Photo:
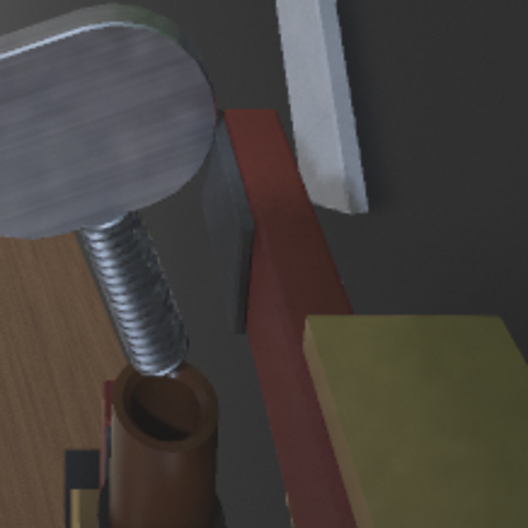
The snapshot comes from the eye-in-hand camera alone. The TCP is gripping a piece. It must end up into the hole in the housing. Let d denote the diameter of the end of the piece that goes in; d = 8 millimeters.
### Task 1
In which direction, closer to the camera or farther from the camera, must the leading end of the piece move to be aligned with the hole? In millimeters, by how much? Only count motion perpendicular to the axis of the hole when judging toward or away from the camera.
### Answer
closer, 3.0 mm
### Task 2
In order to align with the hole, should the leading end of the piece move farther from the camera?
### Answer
no
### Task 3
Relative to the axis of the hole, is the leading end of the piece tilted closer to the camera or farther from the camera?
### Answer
farther
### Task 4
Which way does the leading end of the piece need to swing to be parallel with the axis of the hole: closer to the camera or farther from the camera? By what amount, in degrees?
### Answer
closer, 4.3 degrees
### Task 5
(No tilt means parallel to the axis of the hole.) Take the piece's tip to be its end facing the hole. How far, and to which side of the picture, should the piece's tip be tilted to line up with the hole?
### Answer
20.1° to the left
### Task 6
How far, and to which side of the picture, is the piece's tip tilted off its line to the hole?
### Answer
20.1° to the right
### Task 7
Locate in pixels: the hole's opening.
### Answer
[165, 400]
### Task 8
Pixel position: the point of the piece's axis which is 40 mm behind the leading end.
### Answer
[54, 75]
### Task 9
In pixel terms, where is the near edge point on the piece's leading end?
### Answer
[159, 378]
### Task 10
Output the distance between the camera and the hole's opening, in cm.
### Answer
13.5 cm
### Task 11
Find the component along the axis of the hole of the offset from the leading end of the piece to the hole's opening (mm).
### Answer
4.0 mm
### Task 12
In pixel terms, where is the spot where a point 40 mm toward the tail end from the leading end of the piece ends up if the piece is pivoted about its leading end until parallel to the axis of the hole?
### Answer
[170, 54]
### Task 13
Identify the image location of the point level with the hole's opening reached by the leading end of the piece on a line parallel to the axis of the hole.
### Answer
[159, 378]
